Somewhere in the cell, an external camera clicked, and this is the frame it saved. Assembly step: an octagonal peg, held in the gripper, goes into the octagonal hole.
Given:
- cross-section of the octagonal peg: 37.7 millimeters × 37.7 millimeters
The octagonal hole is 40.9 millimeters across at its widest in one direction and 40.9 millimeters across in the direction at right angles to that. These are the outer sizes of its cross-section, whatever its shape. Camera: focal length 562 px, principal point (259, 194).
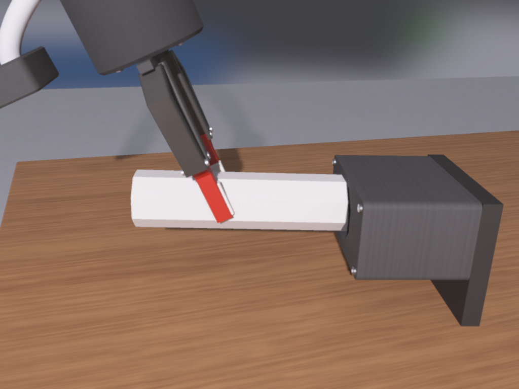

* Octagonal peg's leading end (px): (342, 202)
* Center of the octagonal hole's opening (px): (343, 210)
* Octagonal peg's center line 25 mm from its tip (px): (308, 201)
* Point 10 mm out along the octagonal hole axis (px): (330, 210)
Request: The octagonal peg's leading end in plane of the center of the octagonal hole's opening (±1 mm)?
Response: Yes
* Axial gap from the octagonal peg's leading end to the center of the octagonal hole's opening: 0.4 mm
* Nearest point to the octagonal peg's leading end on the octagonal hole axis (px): (343, 210)
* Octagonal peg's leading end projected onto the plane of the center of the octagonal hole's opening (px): (342, 202)
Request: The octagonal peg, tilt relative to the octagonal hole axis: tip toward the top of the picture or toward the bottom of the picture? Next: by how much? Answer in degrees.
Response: 0.8 degrees down
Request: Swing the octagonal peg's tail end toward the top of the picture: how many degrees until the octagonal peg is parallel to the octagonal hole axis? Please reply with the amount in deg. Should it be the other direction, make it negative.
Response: -0.8
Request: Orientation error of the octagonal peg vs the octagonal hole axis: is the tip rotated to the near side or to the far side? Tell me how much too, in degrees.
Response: 0.2 degrees to the far side
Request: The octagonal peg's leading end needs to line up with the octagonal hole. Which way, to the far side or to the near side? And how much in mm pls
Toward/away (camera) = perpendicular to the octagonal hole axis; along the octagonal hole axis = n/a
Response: Unclear from this view: somewhere between 11.0 mm to the near side and 4.0 mm to the far side. A closer look or another angle would help.
